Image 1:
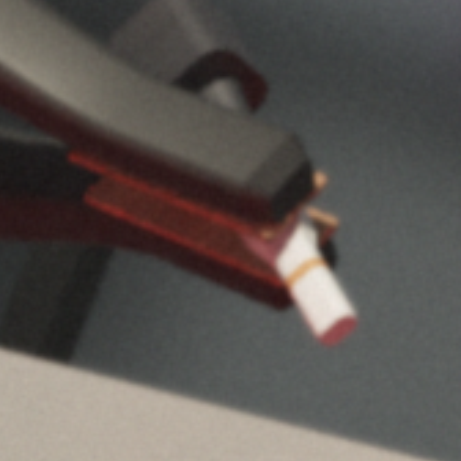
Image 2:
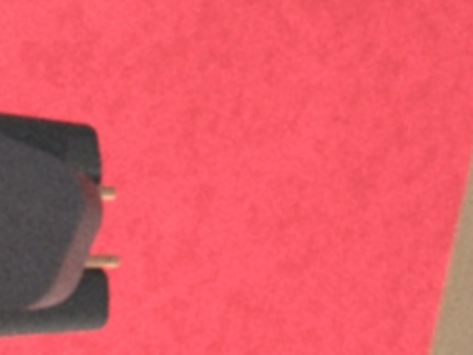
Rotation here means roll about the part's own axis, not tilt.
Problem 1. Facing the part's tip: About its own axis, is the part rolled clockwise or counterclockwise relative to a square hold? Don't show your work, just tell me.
Counterclockwise
